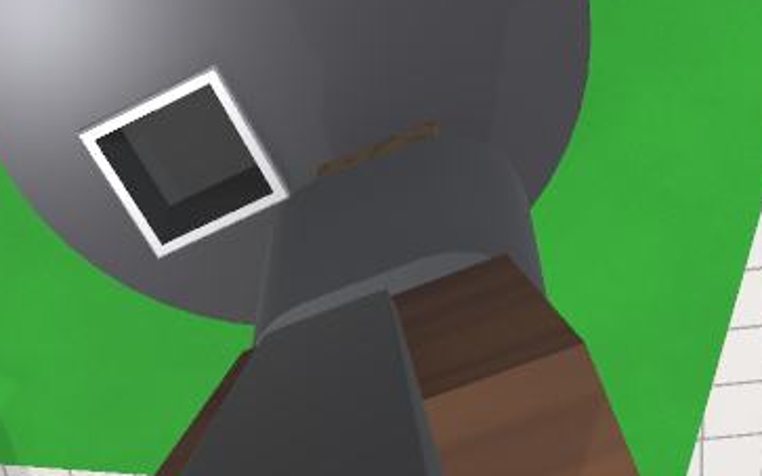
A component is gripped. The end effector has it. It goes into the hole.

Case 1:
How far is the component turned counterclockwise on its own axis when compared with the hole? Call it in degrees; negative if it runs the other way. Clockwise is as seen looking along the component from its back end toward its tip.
-2.9

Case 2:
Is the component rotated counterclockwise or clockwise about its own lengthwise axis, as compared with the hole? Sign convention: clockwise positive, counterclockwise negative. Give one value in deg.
+2.9

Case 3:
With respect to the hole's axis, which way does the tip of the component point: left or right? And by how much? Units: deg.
2.4° right

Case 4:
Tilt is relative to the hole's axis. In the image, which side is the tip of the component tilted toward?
Right

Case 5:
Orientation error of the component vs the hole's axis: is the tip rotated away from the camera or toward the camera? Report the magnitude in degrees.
0.4° away

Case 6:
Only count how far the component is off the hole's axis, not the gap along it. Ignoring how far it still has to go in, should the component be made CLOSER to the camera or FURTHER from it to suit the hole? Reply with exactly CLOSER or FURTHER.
CLOSER

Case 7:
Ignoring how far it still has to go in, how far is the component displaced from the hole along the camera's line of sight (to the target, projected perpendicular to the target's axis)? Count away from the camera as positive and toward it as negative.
+3 mm
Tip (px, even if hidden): (399, 193)
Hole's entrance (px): (185, 166)
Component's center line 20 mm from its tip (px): (400, 255)
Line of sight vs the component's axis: 24.6°
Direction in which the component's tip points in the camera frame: [0.00, -0.52, 0.85]
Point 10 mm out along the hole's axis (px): (179, 196)
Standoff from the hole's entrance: 1 mm
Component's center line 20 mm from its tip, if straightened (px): (406, 256)
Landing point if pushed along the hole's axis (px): (399, 191)
